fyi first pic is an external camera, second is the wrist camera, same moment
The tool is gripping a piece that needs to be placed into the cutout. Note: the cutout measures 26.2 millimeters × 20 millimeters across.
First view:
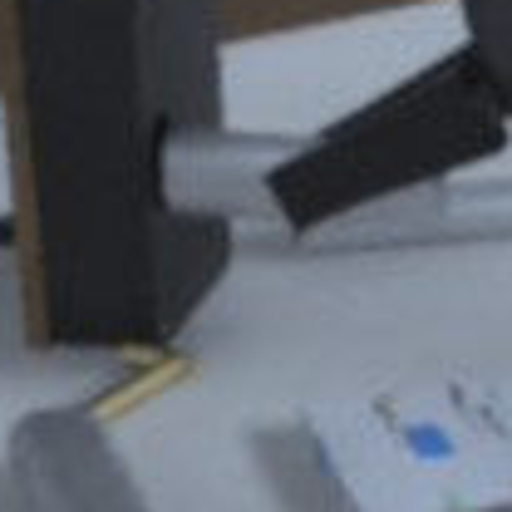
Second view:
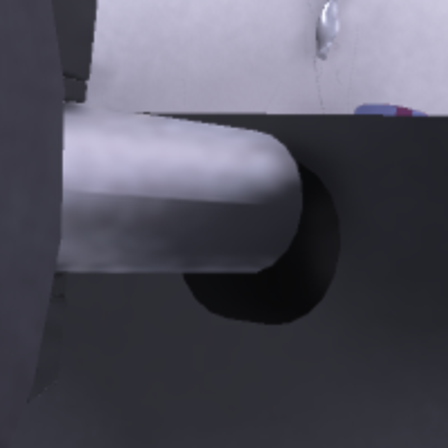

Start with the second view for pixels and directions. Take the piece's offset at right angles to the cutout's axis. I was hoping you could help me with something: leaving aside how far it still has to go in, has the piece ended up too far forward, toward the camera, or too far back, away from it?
back

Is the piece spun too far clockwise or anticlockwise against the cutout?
clockwise

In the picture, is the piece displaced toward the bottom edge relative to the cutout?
No

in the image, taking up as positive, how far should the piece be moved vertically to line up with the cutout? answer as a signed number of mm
-4.6 mm

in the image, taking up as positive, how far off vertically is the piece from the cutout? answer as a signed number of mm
+4.6 mm
